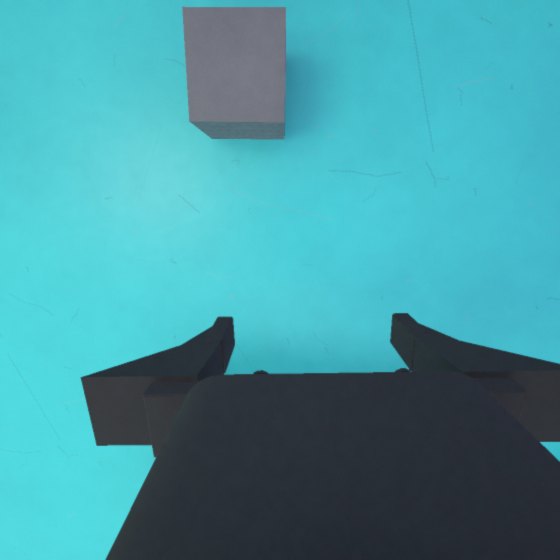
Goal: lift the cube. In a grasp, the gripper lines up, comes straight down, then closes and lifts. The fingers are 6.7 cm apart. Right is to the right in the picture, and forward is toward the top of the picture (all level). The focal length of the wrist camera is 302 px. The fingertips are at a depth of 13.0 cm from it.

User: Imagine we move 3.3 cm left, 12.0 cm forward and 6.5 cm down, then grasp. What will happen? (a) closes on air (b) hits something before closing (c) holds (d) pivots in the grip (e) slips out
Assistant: c
